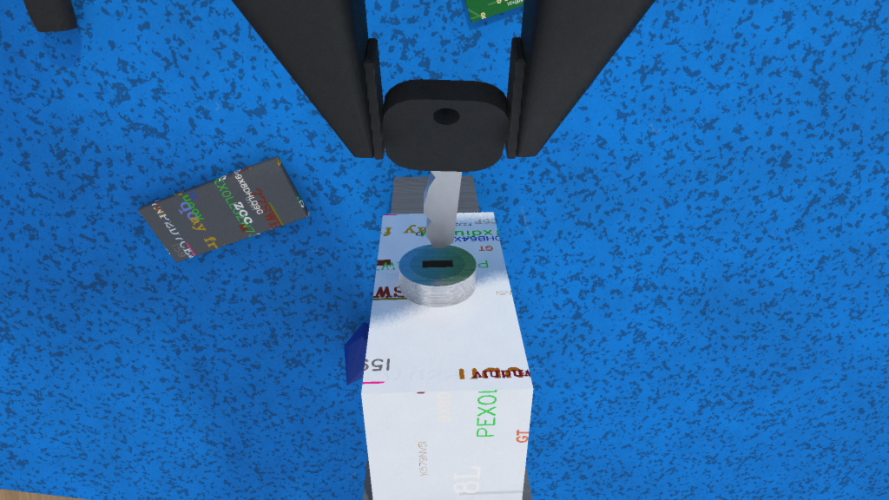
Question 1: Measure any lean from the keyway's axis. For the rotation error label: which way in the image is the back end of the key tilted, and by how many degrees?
Right, 2°
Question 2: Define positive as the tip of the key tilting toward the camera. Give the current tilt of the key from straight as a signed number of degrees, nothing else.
-35
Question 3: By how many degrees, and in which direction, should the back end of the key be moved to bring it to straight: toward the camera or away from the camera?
35°, away from the camera
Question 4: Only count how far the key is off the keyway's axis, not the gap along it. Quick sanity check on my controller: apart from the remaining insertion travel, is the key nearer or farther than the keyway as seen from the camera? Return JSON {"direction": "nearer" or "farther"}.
{"direction": "farther"}
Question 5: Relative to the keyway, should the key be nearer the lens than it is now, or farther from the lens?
Nearer
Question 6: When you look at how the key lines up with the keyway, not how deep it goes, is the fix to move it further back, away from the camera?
No
